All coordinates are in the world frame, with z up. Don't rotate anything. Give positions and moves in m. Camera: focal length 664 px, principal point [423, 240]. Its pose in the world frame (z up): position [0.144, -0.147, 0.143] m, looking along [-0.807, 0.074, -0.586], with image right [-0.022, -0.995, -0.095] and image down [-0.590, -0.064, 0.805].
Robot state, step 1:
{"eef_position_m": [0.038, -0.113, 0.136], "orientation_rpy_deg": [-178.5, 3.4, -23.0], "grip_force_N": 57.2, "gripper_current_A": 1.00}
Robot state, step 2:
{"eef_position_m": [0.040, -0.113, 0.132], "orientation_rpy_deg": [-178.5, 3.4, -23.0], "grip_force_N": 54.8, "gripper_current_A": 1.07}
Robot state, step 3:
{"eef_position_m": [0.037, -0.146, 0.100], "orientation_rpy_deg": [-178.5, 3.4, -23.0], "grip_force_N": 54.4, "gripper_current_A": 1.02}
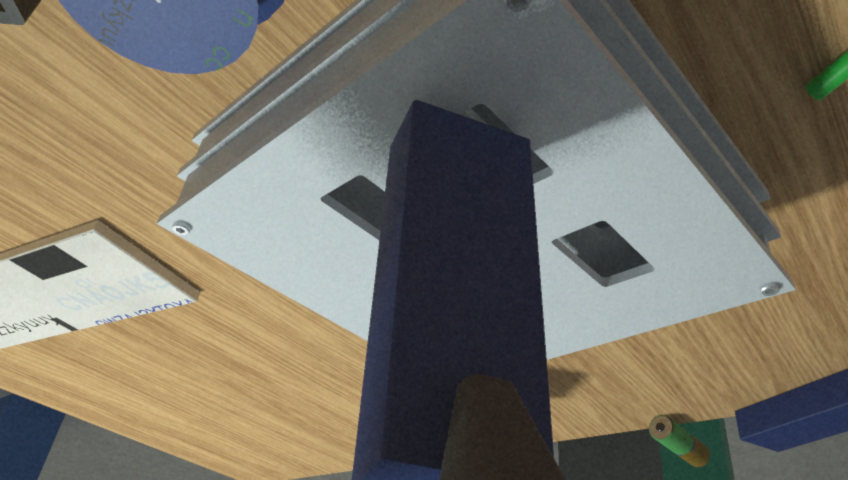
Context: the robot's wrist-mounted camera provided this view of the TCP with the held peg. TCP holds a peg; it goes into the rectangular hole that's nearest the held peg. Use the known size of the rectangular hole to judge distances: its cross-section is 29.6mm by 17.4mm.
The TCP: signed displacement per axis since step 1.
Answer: [-0.001, -0.033, -0.036]

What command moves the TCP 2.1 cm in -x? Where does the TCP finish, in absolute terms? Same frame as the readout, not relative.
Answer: [0.016, -0.146, 0.100]

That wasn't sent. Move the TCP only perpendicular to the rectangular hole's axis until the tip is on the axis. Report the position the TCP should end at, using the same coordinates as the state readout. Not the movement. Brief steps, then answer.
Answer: Now at [0.037, -0.146, 0.100]
Move by [-0.009, -0.008, 0.000]
x: 0.037 - 0.009 = 0.028
y: -0.146 - 0.008 = -0.154
z: 0.100 + 0.000 = 0.100
Final answer: [0.028, -0.154, 0.100]

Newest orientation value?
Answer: [-178.5, 3.4, -23.0]
